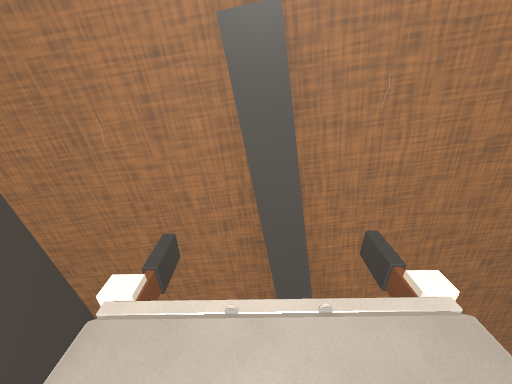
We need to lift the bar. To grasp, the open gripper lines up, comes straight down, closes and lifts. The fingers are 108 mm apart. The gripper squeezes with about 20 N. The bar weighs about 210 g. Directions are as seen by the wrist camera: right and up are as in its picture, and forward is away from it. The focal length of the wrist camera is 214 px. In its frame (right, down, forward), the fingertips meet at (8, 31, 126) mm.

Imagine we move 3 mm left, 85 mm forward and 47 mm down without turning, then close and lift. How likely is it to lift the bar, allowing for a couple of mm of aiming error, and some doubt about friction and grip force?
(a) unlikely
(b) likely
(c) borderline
b

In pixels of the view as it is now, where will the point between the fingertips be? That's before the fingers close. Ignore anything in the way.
(261, 271)

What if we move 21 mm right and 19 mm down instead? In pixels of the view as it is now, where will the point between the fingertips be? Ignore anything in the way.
(306, 276)

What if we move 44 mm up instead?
(269, 168)
